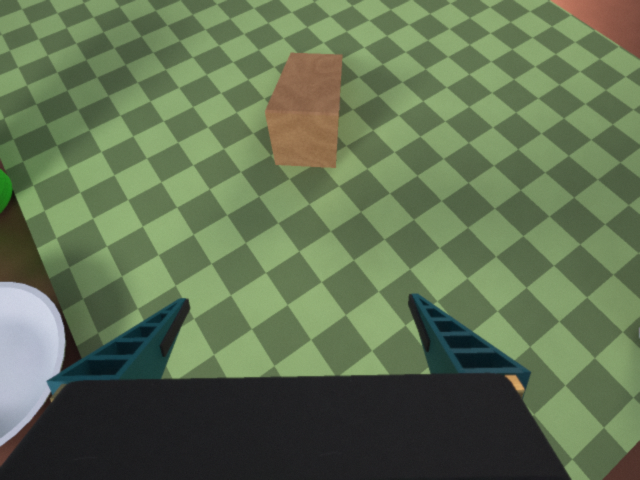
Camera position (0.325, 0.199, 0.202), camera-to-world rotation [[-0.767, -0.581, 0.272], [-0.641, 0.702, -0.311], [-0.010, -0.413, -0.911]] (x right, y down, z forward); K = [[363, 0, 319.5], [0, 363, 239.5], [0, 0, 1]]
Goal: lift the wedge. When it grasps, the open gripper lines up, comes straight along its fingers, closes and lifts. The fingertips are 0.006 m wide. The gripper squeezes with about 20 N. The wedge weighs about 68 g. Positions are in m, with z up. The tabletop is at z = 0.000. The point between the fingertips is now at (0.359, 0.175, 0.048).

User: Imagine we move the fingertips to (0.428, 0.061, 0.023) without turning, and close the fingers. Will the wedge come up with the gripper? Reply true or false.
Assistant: true

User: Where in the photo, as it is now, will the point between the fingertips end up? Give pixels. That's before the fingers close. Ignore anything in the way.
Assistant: (336, 111)

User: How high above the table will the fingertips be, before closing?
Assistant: 0.023 m

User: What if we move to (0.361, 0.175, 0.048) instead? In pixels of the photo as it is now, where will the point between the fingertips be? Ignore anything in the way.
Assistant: (295, 298)

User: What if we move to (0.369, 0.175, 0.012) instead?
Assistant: (288, 306)

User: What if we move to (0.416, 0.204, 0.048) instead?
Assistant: (160, 271)

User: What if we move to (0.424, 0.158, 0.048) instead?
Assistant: (223, 193)

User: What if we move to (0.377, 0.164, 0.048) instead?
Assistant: (284, 258)

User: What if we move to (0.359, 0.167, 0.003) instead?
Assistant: (313, 311)

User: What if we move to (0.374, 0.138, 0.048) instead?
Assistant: (326, 223)
